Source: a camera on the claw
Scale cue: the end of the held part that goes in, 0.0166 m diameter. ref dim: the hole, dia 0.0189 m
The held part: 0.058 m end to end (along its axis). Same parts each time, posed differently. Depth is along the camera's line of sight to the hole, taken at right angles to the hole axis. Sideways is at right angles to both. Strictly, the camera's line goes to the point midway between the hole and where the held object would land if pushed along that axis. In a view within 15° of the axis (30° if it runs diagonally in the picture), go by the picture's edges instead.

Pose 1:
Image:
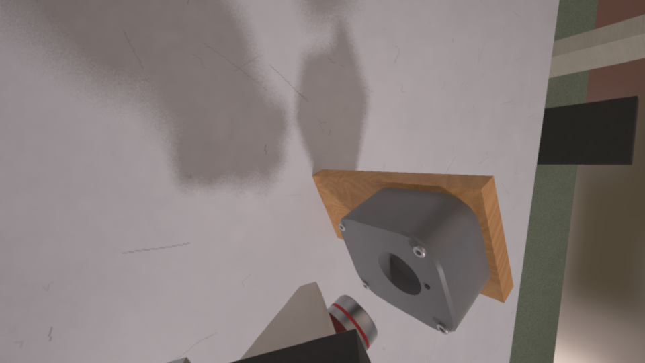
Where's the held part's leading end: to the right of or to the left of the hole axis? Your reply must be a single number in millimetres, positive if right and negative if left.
0
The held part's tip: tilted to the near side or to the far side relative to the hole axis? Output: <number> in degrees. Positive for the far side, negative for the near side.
0.0
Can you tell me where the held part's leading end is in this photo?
(358, 315)

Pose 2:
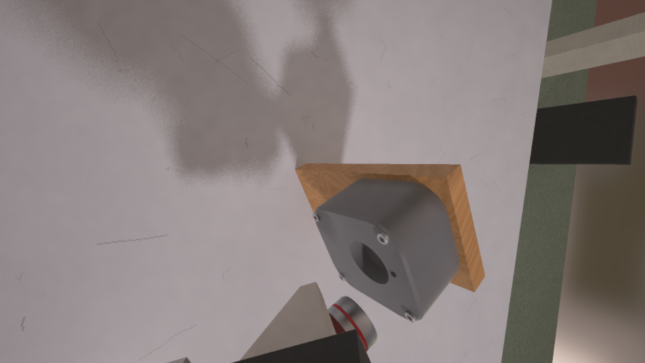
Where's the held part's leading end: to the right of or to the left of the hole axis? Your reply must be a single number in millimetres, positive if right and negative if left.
11
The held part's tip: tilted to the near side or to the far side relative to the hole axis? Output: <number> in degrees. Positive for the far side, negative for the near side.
-1.2
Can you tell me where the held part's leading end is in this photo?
(359, 317)

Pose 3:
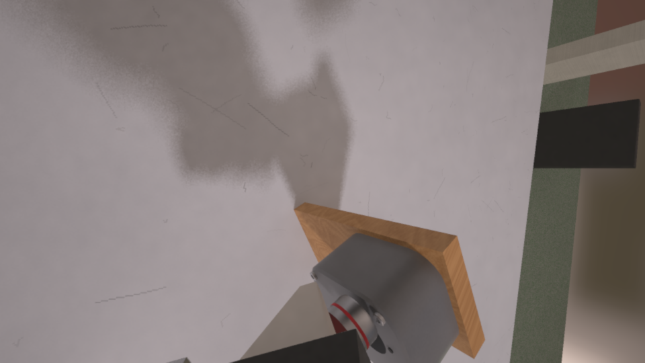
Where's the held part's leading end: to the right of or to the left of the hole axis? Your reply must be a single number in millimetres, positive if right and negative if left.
-5
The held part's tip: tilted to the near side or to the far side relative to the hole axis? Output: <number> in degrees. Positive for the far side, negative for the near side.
-0.1
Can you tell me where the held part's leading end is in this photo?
(358, 315)

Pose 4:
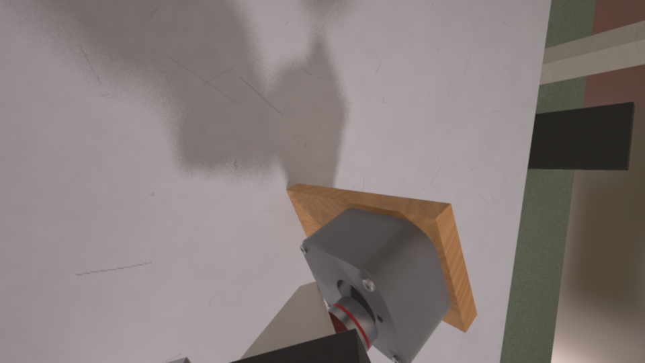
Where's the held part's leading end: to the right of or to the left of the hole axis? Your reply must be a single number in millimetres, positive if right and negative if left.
4
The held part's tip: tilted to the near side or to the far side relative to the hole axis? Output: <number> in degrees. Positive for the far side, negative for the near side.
1.9
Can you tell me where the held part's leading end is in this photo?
(359, 316)

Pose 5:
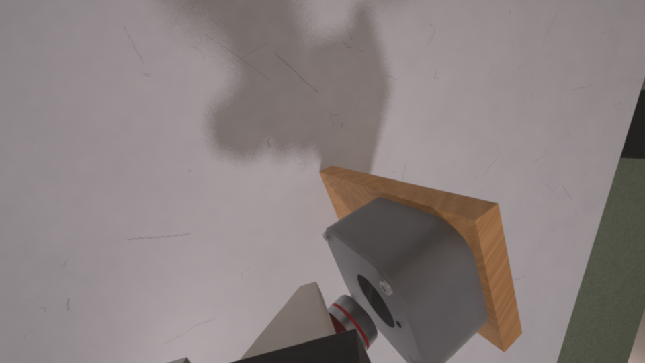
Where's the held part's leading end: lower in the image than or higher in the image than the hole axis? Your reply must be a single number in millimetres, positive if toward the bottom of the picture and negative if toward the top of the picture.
1
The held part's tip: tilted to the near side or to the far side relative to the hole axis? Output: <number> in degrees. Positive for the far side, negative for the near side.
8.2
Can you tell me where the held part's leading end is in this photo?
(358, 315)

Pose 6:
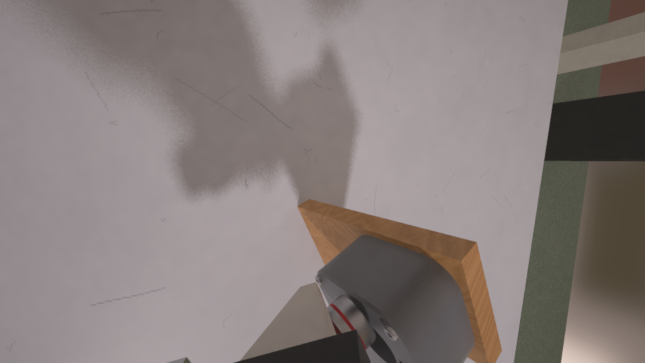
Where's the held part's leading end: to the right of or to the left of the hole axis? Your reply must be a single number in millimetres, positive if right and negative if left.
-9
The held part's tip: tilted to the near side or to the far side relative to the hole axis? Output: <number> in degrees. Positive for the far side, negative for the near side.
-5.4
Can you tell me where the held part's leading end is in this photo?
(358, 315)

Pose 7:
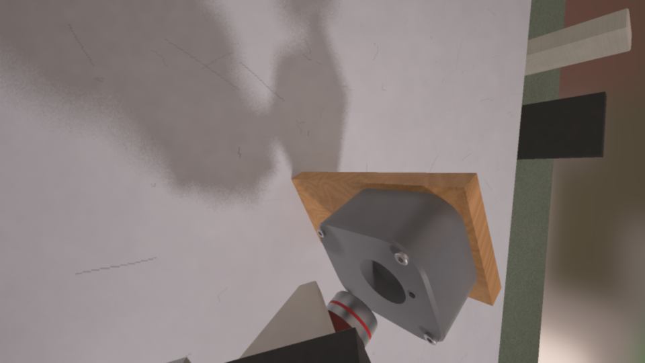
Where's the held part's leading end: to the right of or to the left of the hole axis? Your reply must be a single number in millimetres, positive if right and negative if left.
0
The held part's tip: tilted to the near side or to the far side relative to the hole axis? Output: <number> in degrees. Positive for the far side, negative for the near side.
1.8
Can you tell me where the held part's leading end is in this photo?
(356, 308)

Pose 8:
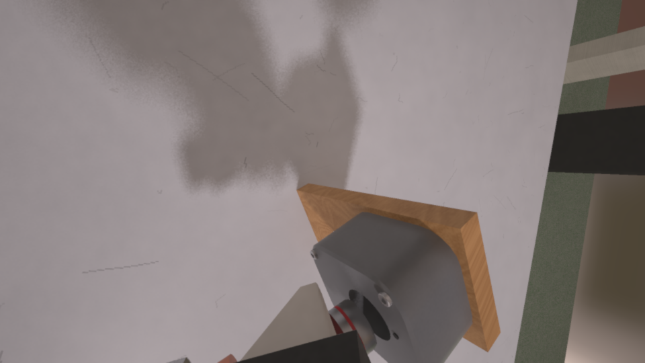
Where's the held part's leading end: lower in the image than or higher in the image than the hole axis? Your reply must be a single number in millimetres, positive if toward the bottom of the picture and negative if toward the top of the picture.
0
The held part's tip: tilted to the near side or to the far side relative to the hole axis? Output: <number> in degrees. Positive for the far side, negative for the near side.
-1.0
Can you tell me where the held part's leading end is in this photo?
(360, 322)
